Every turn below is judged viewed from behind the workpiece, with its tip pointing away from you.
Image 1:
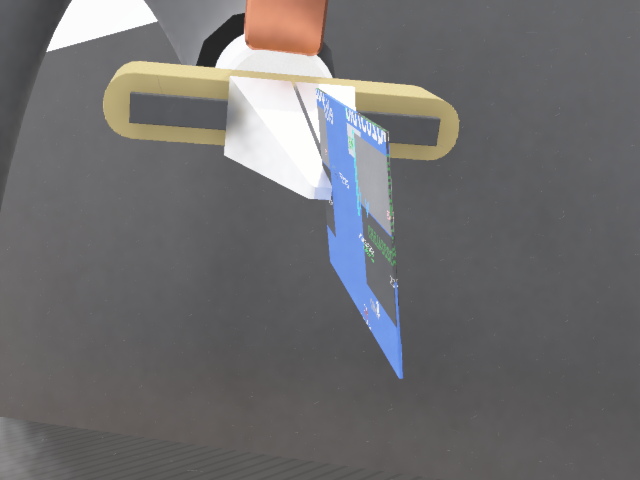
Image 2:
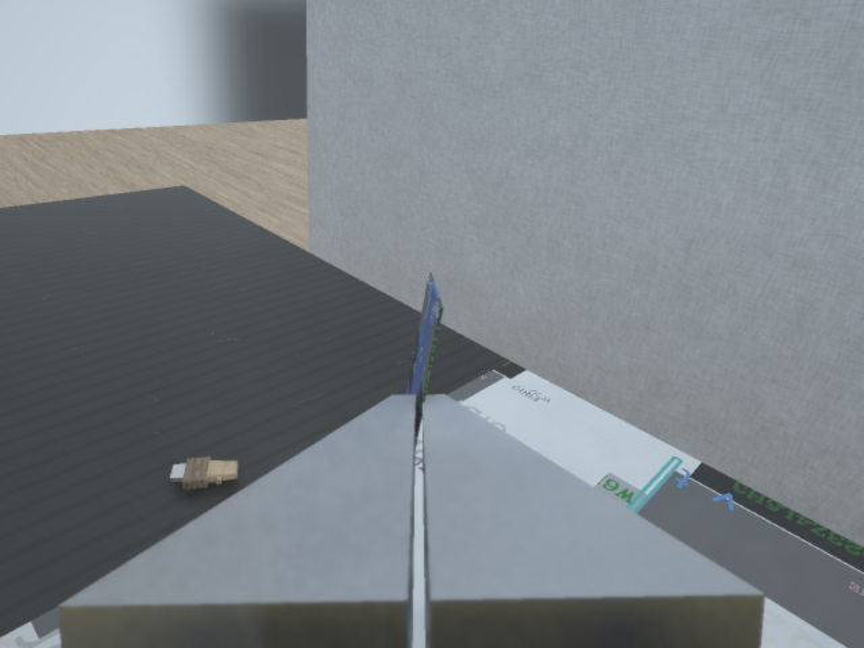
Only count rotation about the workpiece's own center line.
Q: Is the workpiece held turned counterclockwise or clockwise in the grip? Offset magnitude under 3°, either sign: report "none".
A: clockwise
